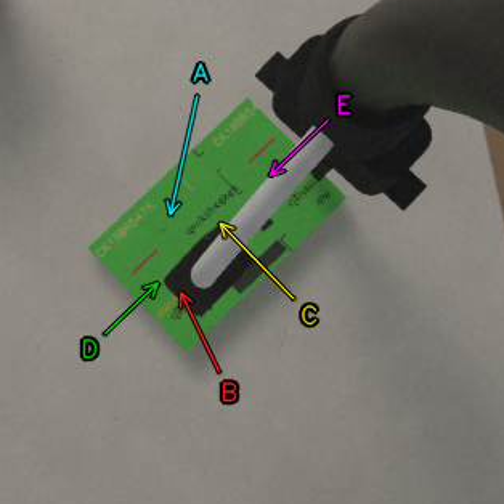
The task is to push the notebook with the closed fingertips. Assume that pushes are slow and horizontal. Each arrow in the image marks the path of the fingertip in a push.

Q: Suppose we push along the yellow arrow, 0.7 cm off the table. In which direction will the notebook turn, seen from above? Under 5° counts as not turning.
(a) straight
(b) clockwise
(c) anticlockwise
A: a
